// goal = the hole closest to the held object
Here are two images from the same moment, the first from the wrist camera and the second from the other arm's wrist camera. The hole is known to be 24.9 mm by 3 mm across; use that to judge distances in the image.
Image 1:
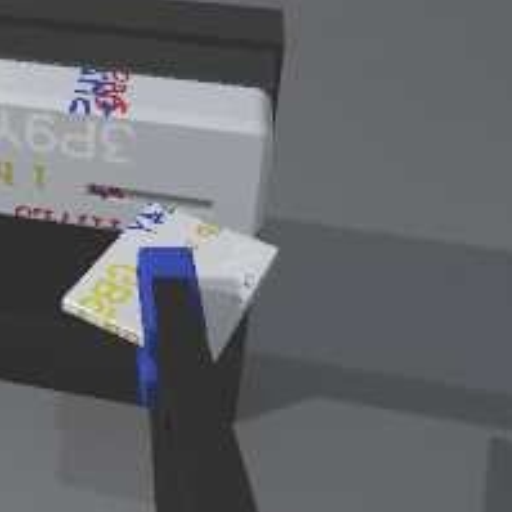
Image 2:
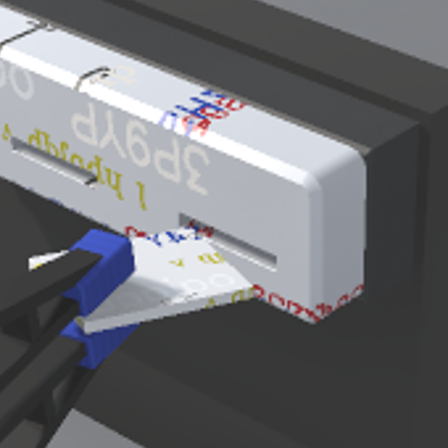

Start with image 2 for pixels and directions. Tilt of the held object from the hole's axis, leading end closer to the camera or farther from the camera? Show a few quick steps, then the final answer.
If it were straight, the held object would be seen about 52° from end-on
It's seen about 65° from end-on
Its back end leans 65 - 52 = 13° farther from the camera, so its leading end points closer to the camera
Answer: Closer
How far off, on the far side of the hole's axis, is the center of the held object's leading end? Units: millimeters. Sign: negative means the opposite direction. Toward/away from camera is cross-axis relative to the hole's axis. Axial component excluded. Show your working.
Image 2: leading end at (222, 261), hole at (226, 241)
Image 1: leading end at (212, 228), hole at (149, 198)
Let g be the gap along the axis, d the offset away from image 2's camera, and s the offset downward in image 2
s ≈ 2.8 mm
In image 2 it looks 2.4 mm out along the axis: 0.78 g + 0.63 d = 2.4
In image 1 it looks 12.0 mm across the axis (right is positive): -0.71 d + 0.71 s = 12.0
Solving: g = 14.5 mm, d = -14.1 mm
Answer: -14.1
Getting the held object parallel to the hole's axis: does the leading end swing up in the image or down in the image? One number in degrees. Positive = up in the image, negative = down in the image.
+17
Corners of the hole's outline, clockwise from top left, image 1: (87, 184), (212, 201), (211, 213), (87, 196)
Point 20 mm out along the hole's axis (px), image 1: (136, 269)
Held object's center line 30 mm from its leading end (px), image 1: (137, 328)
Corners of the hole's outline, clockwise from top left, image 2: (178, 212), (275, 256), (275, 271), (179, 226)
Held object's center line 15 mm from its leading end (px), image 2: (146, 276)
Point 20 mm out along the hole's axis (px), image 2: (152, 284)
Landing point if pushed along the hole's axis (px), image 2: (275, 229)
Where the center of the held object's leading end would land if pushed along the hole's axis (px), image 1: (216, 178)
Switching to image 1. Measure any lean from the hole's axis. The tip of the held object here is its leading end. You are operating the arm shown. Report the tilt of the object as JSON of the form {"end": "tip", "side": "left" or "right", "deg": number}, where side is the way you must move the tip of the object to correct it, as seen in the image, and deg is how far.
{"end": "tip", "side": "left", "deg": 20}
